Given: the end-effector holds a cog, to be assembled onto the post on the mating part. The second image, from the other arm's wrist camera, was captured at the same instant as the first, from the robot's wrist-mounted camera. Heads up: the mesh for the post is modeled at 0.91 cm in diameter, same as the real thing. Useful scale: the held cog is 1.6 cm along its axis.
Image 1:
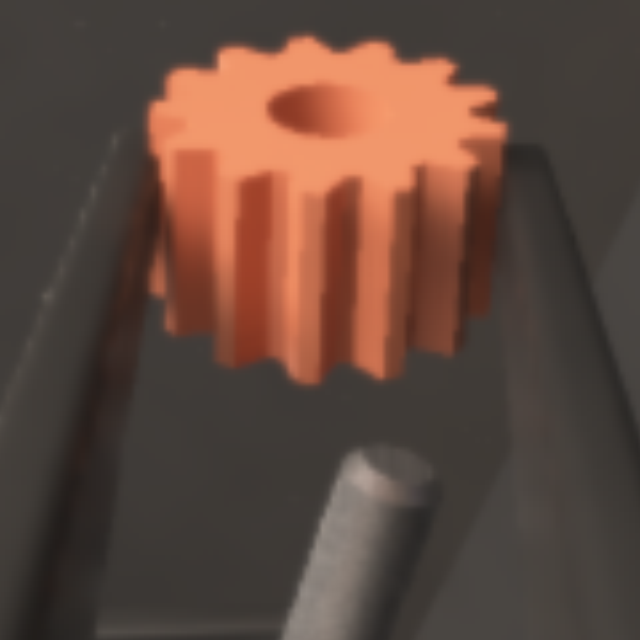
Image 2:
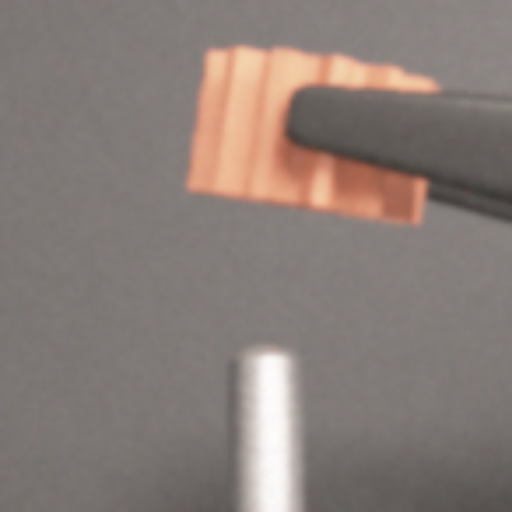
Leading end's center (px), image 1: x=321, y=289
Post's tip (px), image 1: x=398, y=464
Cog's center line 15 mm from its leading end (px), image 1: x=328, y=121
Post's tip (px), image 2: x=265, y=351
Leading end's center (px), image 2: x=302, y=206
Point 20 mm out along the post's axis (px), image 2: x=265, y=193
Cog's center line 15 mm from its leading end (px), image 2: x=322, y=80
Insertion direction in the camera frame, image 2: [0.00, 1.00, -0.08]
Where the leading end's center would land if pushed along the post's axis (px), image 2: x=303, y=336
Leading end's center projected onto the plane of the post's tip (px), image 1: x=269, y=452
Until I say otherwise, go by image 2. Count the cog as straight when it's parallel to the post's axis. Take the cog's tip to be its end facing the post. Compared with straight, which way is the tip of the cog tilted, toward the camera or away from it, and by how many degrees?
Away from the camera, 14°
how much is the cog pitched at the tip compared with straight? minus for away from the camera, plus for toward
-14°
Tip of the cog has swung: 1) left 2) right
1
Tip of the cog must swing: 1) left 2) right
2
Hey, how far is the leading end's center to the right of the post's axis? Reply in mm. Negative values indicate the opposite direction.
+4
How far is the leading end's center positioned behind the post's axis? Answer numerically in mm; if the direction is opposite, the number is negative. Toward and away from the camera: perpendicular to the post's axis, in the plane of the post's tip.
-11
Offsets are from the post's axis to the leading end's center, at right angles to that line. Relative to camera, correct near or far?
Far
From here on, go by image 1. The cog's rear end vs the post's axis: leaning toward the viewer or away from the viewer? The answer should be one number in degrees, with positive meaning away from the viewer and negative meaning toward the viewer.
-10
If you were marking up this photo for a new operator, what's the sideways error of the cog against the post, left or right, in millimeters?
Left, 11 mm
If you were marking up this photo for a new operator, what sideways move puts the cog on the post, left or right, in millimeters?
Right, 11 mm
